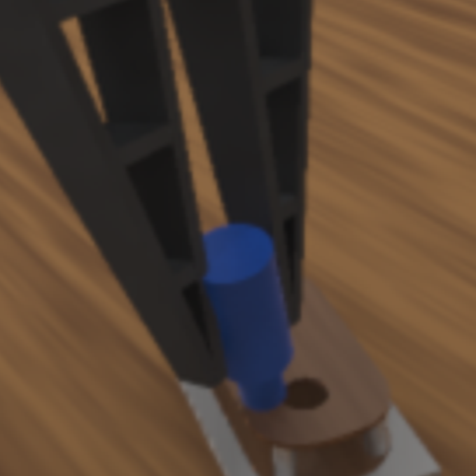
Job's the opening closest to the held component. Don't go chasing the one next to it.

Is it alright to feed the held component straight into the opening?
No. Swing the held component's back end 5 degrees to the right and 8 degrees away from the viewer, pivoting on its tip. Move the held component 9 mm to the right and 2 mm away from the viewer. Then guide it straight in.
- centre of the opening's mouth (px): (304, 393)
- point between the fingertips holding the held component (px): (241, 349)
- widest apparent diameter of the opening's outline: 48 px
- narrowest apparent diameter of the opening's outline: 31 px
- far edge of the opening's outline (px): (303, 377)
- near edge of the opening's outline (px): (306, 409)
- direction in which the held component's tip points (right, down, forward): [0.16, 0.76, 0.63]
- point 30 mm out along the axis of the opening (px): (298, 280)
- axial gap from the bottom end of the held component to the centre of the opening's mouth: 2 mm
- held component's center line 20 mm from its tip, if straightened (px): (257, 320)
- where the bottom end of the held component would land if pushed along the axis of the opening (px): (264, 401)
